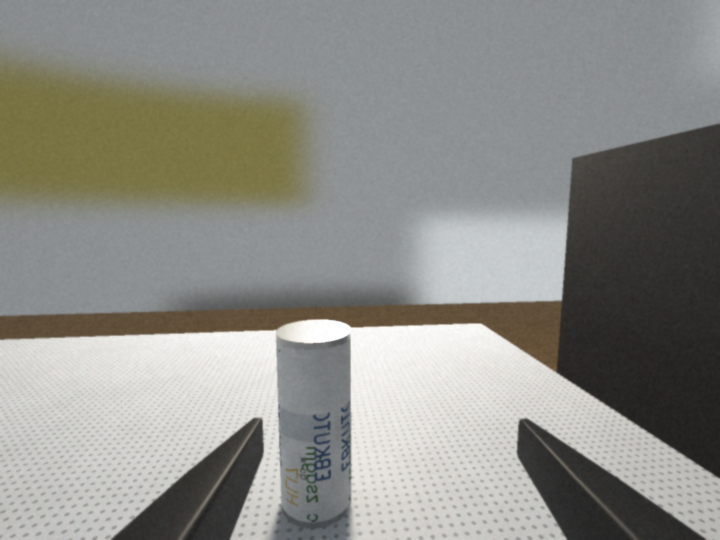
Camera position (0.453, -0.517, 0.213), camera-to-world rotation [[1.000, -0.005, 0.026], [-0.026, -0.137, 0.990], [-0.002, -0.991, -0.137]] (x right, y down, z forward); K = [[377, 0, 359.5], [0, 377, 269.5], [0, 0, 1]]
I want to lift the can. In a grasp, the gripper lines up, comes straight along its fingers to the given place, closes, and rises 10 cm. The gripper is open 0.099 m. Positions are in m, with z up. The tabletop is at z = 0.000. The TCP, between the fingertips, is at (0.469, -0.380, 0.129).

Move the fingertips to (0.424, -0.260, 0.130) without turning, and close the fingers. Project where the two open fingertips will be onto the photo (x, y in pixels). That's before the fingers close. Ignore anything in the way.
(238, 338) and (379, 338)

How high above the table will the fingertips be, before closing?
0.130 m

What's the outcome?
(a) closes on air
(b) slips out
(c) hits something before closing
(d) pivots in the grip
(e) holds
e

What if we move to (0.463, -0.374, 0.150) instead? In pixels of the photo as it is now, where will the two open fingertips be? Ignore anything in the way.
(251, 377) and (500, 378)

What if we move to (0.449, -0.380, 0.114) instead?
(215, 470) and (466, 472)

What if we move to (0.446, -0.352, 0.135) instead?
(227, 389) and (442, 390)
